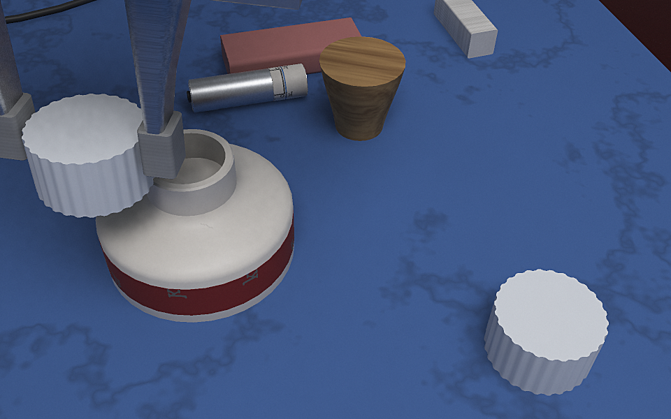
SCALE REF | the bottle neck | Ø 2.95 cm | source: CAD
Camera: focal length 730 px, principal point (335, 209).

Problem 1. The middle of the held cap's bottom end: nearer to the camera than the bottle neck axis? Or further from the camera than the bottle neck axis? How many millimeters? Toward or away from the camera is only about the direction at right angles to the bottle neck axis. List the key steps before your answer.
Bottom at (96, 179), bottle neck at (187, 157)
Gap along the axis ≈ 3.7 mm
Pushed straight on, it lands at (99, 188)
Its miss has a component of 11.8 px nearer to the camera
Scale that way ≈ 2.16 px/mm
Offset = 11.8 / 2.16 = 5.5 mm
So: Nearer, 5.5 mm

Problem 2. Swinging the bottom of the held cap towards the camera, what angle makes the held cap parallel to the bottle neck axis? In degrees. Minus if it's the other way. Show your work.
Bottom at (96, 179)
10 mm back along its center line: (91, 152)
If it were straight, that would be at (89, 154)
The difference has a component of 1.2 px further from the camera
At about 2.22 px/mm, that's 1.2 / 2.22 = 0.5 mm
Its tail end leans asin(0.5 / 10) = 3° that way, so its bottom points nearer to the camera
So: -3
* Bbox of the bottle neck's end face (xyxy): [141, 129, 231, 188]
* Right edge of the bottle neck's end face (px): (230, 148)
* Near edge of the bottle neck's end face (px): (196, 187)
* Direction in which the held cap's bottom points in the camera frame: [-0.06, 0.74, 0.67]
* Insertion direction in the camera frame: [-0.02, 0.69, 0.72]
